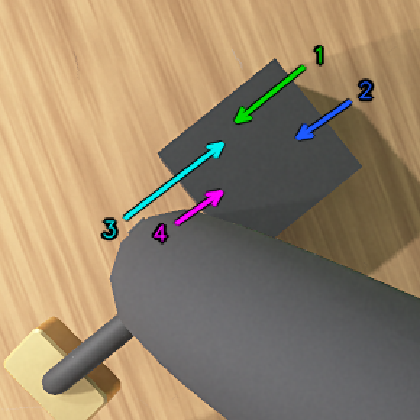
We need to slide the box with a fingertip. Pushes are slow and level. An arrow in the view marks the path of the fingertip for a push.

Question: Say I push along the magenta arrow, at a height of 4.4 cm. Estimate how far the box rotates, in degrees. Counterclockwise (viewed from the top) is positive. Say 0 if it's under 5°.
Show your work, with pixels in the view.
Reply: The push goes from [177, 222] to [220, 192].
In the view, it goes mostly right.
The center of mass is at [258, 164].
The push's line passes through the center of mass.
Pushing right, through the center of mass, slides it with almost no turn.
Answer: 0
